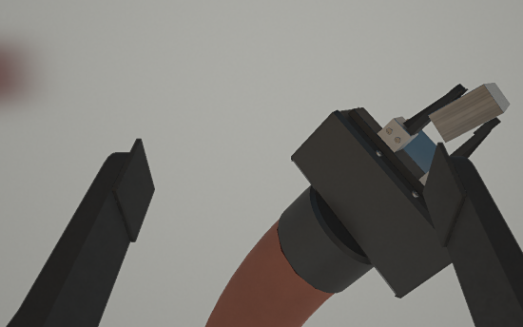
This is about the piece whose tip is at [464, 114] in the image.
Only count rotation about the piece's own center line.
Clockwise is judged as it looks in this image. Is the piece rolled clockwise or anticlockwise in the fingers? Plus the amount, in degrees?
Clockwise, 13°

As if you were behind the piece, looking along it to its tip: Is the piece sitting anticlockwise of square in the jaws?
Yes

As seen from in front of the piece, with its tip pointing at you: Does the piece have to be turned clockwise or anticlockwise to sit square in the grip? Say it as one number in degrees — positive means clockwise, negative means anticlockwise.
-13
